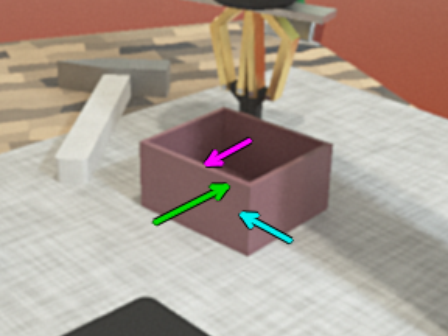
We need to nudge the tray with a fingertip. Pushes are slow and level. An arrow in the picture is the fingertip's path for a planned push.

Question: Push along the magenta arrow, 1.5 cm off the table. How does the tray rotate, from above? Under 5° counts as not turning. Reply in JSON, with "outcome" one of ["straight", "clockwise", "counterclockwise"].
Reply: {"outcome": "counterclockwise"}
